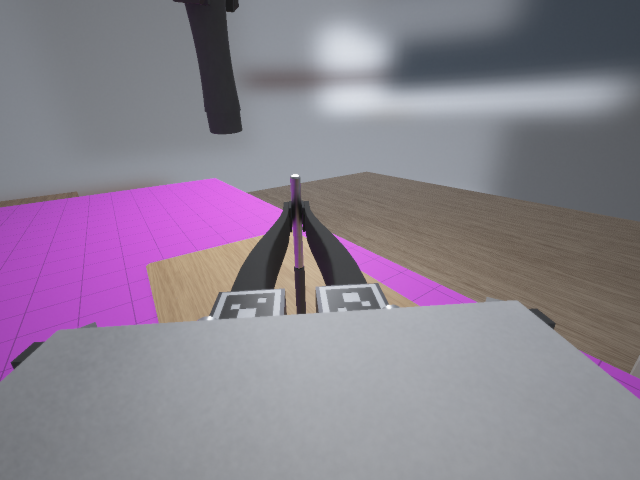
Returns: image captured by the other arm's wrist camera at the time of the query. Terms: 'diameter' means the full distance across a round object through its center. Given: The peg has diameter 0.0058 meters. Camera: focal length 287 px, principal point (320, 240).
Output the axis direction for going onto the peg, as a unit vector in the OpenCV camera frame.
[0.00, 0.84, 0.54]
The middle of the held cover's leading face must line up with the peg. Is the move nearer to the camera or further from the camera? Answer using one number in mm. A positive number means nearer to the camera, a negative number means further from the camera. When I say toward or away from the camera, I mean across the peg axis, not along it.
-15.4
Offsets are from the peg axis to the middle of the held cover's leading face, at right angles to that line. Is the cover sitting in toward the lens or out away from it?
in
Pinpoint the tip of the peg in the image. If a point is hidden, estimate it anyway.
(295, 175)
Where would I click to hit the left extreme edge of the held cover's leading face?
(210, 131)
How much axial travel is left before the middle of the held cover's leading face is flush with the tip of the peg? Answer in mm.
27.6 mm
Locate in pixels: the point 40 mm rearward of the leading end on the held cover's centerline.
(207, 14)
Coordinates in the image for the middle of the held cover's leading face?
(226, 131)
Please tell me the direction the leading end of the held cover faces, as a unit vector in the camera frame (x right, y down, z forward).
[0.00, 0.85, 0.52]
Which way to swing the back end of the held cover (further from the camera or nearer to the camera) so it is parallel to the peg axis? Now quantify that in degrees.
Nearer, 1°
